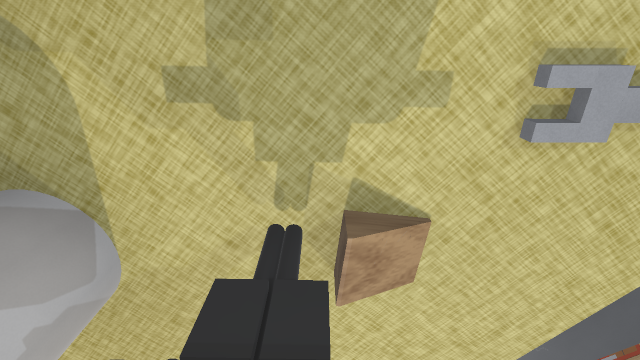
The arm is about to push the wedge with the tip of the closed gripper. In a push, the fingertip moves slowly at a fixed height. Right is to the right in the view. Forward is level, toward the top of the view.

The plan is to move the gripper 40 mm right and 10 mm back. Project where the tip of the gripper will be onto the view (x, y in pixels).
[368, 250]

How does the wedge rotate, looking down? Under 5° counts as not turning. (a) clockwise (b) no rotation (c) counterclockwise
a
